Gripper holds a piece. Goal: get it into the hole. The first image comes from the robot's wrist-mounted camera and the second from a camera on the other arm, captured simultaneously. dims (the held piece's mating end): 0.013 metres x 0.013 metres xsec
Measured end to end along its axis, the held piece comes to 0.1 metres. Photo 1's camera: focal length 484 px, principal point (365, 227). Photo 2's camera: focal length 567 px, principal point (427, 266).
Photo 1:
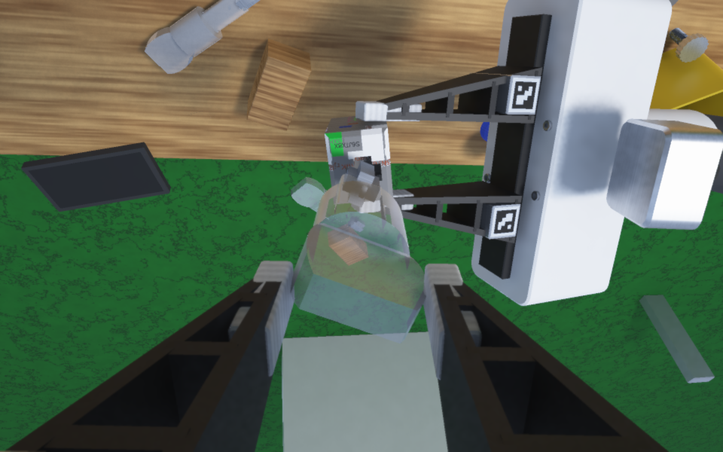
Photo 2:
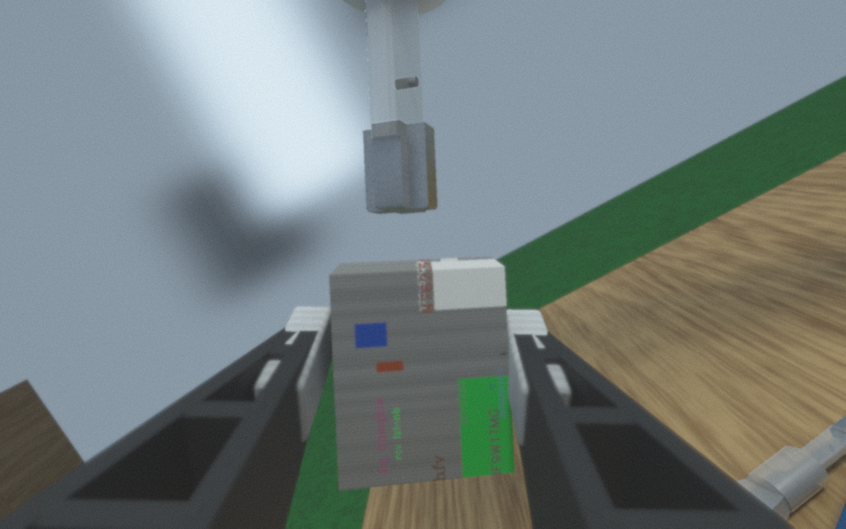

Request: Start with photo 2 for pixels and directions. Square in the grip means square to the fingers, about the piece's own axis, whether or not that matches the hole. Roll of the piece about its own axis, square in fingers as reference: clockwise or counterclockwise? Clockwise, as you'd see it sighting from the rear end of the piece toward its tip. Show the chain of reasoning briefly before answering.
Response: Across its tip, its midline runs from (374, 213) to (431, 208)
Square in the fingers, that would run from (371, 212) to (433, 209)
So it's rolled about 22° clockwise
Answer: Clockwise

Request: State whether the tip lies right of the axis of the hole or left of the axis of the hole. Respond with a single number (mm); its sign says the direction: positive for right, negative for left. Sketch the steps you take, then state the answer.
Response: Tip at (402, 210), hole at (398, 262)
Gap along the axis ≈ 10.1 mm
Pushed straight in, it lands at (404, 261)
Its miss has a component of 6.7 px right
Scale that way ≈ 5.09 px/mm
Offset = 6.7 / 5.09 = 1.3 mm
Answer: 1.3

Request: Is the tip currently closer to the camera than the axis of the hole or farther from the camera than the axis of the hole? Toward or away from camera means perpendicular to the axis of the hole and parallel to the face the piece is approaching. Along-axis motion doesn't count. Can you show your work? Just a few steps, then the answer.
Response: Photo 2: tip at (402, 210), hole at (398, 262)
Photo 1: tip at (361, 177), hole at (364, 173)
Let g be the gap along the axis, d the offset away from photo 2's camera, and s the offset to the right in photo 2
s ≈ 1.3 mm
In photo 2 it looks 10.1 mm out along the axis: 1.0 g - 0.02 d = 10.1
In photo 1 it looks -1.0 mm across the axis (right is positive): -1.0 d - 0.05 s = -1.0
Solving: g = 10.1 mm, d = 0.9 mm
Answer: Farther

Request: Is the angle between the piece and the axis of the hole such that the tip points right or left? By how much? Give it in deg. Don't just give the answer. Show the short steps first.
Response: Tip at (402, 210)
30 mm back along its center line: (395, 59)
If it were straight, that would be at (394, 60)
The difference has a component of 0.5 px right
At about 5.05 px/mm, that's 0.5 / 5.05 = 0.1 mm
Its rear end leans asin(0.1 / 30) = 0° that way
Answer: 0°

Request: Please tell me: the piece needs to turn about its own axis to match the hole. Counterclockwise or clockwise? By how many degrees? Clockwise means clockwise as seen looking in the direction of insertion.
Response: Counterclockwise, 28°

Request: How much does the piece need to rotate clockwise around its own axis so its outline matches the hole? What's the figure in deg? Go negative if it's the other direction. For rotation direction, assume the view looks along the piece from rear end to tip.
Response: -28

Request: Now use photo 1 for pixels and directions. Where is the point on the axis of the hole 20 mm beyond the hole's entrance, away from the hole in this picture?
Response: (363, 188)

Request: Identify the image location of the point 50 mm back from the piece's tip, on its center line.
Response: (360, 223)

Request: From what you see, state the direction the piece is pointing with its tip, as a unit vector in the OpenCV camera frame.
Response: [0.00, -0.38, 0.93]

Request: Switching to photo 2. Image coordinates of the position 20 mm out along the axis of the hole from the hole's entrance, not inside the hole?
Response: (393, 160)

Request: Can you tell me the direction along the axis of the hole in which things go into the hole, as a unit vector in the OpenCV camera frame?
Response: [0.05, 1.00, -0.01]

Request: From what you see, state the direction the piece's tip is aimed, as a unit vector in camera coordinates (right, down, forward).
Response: [0.05, 1.00, 0.00]

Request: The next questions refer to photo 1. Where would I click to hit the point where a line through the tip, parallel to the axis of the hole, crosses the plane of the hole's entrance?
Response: (361, 170)
